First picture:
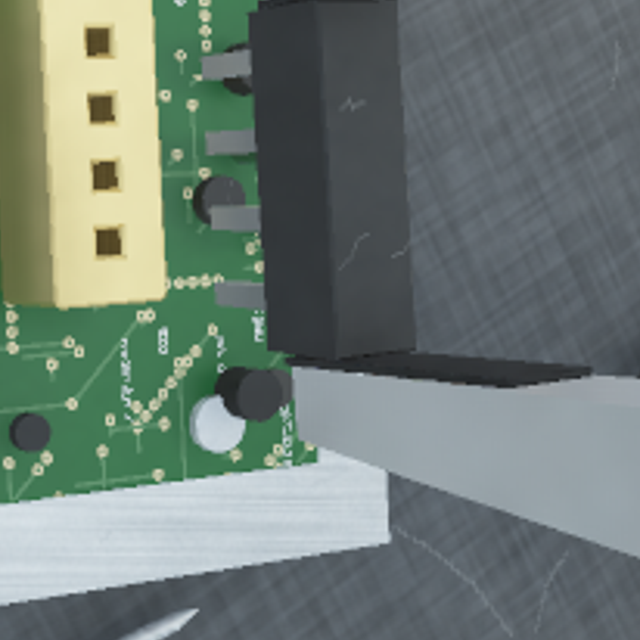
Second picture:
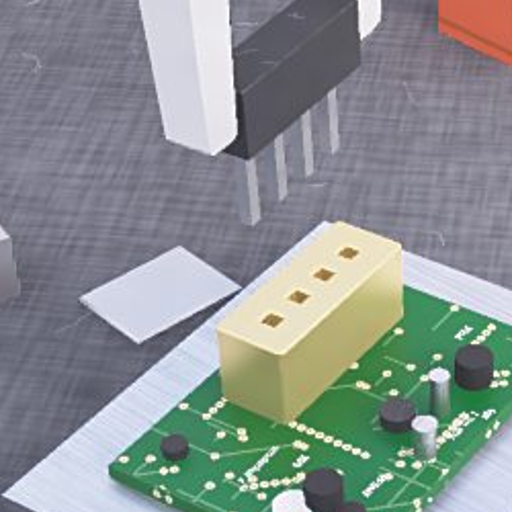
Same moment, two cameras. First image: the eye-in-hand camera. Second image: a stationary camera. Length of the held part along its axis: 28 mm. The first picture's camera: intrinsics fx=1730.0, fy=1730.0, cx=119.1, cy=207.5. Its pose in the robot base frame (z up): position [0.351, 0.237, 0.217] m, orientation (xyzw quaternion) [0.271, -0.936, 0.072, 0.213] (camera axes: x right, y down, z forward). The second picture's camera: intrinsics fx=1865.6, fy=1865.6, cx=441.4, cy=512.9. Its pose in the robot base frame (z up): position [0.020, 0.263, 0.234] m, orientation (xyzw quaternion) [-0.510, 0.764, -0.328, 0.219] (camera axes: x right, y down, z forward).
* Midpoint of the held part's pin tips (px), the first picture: x=218, y=180
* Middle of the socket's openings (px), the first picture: x=105, y=141
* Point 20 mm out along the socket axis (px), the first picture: x=184, y=132
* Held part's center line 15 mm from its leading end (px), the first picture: x=292, y=179
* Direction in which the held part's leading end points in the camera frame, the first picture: [-0.44, -0.01, 0.90]
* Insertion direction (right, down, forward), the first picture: [-0.44, 0.02, 0.90]
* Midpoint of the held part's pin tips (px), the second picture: x=291, y=184
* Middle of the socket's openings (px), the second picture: x=311, y=283
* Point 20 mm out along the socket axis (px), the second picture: x=305, y=190
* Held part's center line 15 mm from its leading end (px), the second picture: x=284, y=107
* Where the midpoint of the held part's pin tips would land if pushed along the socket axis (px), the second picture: x=298, y=301
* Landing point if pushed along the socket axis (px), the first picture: x=116, y=187

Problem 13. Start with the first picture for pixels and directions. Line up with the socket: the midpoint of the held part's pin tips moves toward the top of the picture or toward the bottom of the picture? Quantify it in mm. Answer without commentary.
6 mm up

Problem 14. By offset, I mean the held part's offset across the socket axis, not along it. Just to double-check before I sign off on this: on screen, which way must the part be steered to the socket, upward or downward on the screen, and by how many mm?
Upward, 6 mm

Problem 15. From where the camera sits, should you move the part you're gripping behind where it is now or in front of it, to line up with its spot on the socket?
In front

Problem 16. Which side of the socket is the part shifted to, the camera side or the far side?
The far side, 1 mm.

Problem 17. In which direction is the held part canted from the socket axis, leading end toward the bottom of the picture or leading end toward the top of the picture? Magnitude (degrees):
1 deg up
